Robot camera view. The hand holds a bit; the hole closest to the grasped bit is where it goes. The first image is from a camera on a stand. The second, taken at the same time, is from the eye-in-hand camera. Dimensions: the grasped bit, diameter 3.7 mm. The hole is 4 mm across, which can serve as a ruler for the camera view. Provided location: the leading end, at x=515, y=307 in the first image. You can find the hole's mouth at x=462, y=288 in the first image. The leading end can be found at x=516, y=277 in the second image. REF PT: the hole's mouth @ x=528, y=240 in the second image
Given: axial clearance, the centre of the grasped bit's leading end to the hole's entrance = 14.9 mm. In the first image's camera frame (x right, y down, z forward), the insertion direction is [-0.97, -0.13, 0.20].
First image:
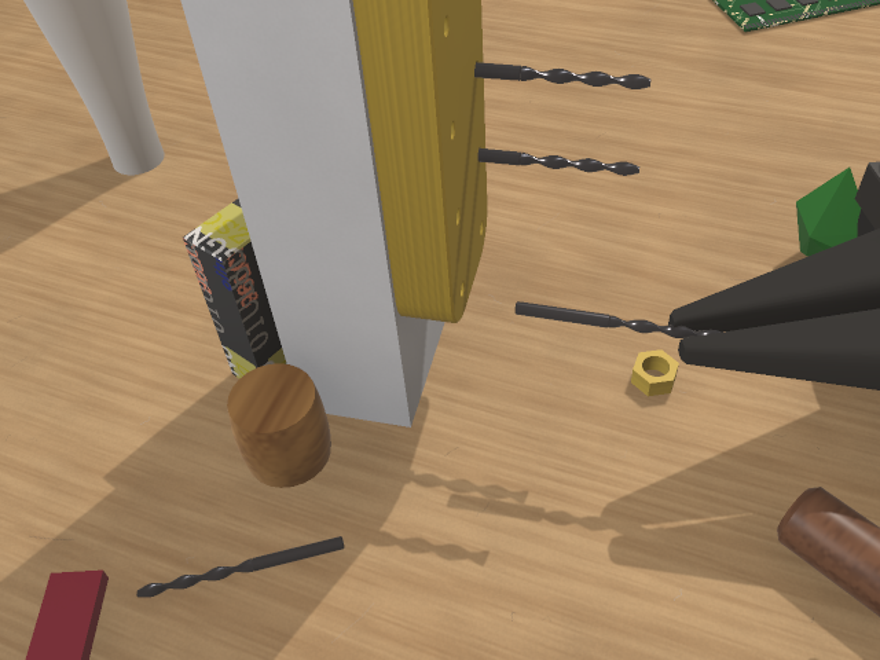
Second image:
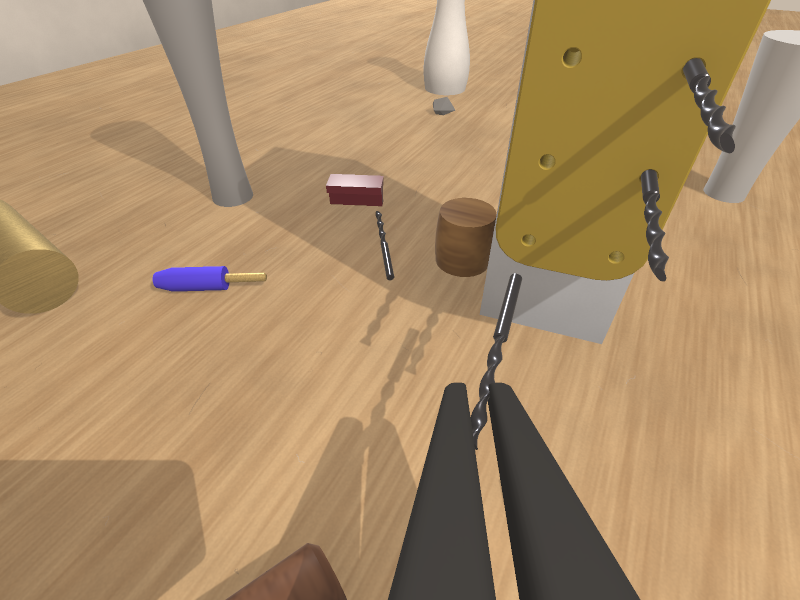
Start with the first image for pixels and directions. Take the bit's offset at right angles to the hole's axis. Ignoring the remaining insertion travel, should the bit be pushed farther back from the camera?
No.
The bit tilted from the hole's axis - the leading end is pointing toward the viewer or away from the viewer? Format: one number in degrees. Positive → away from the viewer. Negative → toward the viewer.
-1
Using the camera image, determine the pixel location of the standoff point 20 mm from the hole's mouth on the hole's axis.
x=534, y=298
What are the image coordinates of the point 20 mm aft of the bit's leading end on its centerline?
x=588, y=318
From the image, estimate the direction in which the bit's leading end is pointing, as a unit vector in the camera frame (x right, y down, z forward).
[-0.97, -0.15, 0.19]
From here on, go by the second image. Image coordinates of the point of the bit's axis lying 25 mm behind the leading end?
x=500, y=336
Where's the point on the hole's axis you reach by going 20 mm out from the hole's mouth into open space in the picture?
x=518, y=278
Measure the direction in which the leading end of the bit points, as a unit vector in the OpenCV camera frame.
[0.34, -0.65, 0.68]
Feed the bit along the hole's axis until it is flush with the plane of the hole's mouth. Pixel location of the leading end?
x=523, y=249
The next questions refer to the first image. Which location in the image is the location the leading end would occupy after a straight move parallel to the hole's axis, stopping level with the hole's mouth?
x=462, y=300
